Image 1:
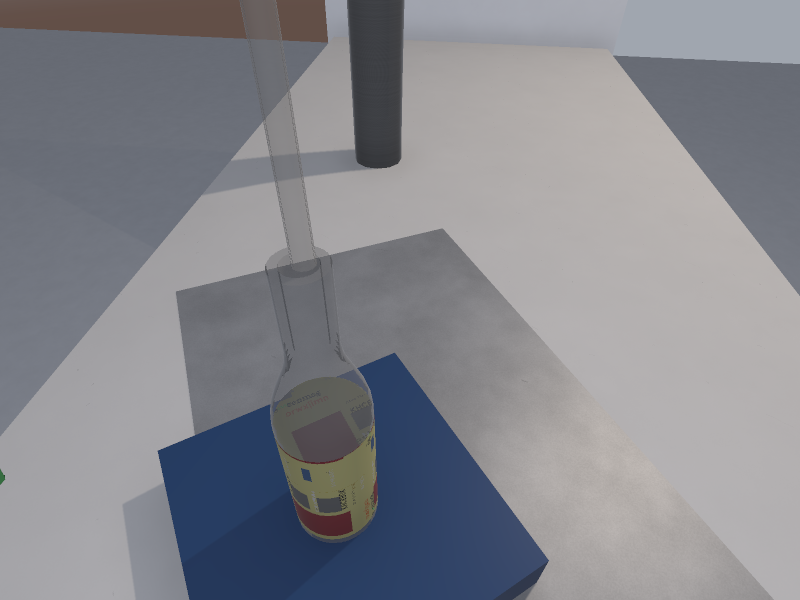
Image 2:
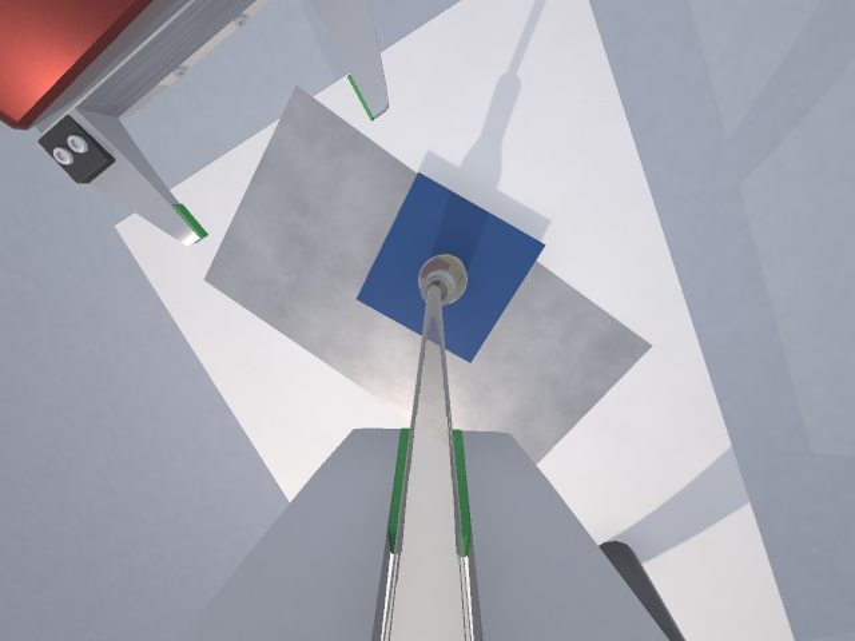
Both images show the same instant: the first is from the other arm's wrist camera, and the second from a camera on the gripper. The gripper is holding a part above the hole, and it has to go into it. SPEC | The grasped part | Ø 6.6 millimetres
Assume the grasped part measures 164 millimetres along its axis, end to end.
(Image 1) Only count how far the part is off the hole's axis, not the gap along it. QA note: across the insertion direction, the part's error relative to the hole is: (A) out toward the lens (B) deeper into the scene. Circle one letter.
A
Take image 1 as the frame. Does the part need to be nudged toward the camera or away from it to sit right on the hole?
Away from it
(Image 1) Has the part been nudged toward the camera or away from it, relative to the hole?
Toward it
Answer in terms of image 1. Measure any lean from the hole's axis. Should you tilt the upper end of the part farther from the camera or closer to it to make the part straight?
closer
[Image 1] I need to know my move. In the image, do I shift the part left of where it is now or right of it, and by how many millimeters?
Left of it, 1.3 mm
